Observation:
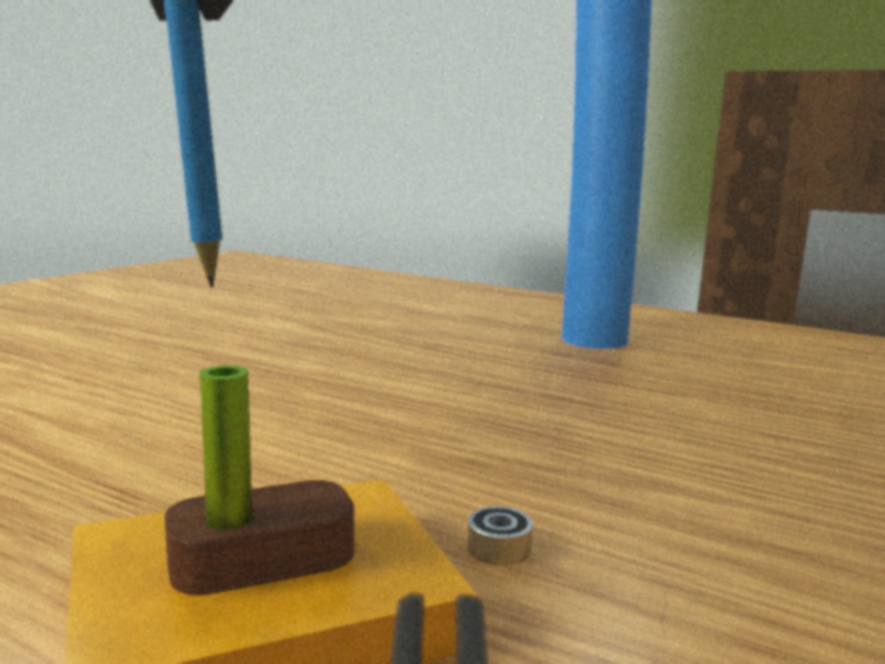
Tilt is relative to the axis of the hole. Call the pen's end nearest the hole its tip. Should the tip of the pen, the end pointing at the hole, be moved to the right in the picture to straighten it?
No
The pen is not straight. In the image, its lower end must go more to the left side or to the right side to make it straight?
left
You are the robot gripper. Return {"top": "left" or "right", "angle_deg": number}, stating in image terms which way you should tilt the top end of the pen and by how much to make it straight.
{"top": "right", "angle_deg": 4}
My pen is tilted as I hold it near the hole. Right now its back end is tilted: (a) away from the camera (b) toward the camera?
a
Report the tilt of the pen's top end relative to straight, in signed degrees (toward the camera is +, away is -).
-2°
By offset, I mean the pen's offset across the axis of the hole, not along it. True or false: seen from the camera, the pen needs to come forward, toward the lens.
False
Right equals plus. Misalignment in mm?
-2.8 mm
